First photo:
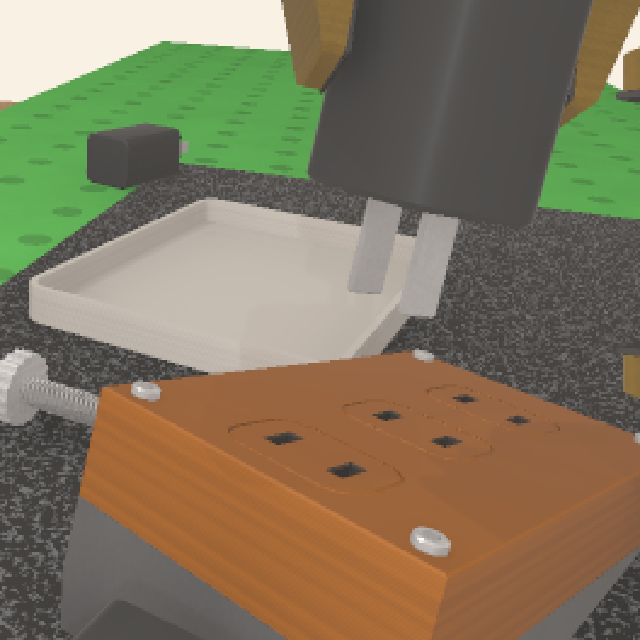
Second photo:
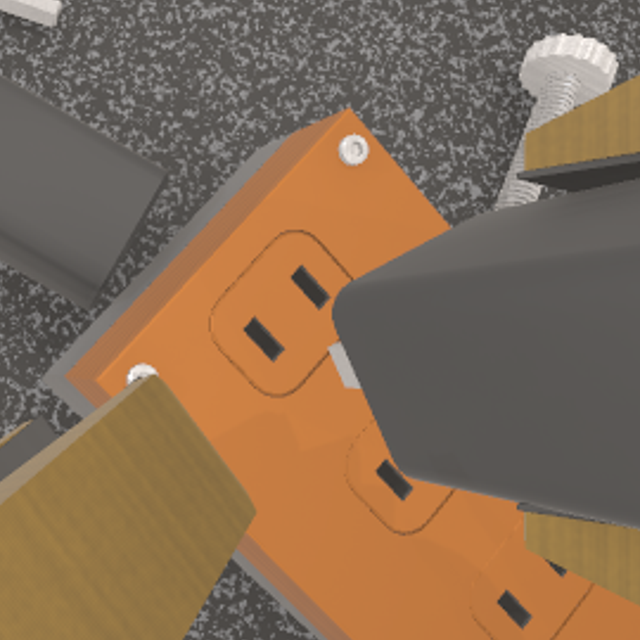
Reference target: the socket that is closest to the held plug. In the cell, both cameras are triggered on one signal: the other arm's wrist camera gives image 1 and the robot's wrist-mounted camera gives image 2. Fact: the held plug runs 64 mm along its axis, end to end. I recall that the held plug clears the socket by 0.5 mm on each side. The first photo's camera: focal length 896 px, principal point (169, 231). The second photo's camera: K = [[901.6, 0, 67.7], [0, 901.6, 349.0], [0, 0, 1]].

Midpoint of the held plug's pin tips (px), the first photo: (388, 304)
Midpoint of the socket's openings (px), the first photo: (314, 453)
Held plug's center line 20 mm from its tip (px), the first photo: (419, 182)
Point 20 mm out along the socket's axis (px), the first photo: (343, 338)
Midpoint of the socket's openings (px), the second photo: (287, 313)
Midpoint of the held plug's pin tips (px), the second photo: (374, 345)
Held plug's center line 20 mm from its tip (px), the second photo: (468, 344)
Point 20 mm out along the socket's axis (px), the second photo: (352, 308)
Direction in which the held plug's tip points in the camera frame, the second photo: [-0.25, 0.00, 0.97]
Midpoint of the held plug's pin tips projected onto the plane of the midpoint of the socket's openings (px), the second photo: (283, 345)
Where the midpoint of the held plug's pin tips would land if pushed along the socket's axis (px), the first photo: (347, 462)
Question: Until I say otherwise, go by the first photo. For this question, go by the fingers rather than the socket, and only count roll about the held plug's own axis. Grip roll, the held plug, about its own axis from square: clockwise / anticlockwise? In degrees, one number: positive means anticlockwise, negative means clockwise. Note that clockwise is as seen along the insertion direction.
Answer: +26.2
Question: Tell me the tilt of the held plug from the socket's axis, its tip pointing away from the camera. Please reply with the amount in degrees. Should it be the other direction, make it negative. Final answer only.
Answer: +0.7
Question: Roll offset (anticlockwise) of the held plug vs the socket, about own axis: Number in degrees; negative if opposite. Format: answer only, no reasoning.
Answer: -19.5
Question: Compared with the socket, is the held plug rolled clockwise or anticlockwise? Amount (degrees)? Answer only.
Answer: Clockwise, 19.5°
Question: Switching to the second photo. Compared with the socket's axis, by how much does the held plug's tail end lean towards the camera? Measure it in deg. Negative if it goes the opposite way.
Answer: +0.5
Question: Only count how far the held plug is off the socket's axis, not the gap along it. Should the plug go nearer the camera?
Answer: No
